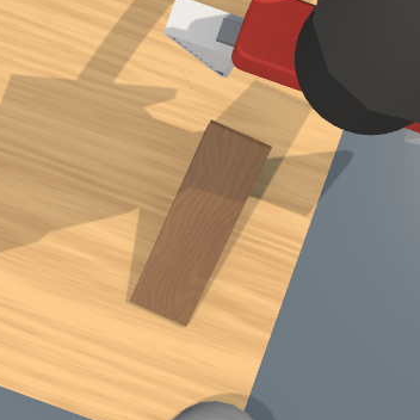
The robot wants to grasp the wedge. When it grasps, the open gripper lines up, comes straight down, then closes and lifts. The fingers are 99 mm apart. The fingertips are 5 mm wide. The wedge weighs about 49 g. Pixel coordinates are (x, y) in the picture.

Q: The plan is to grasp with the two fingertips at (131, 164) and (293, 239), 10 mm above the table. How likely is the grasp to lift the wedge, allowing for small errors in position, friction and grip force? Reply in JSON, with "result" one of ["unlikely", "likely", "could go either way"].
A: {"result": "likely"}
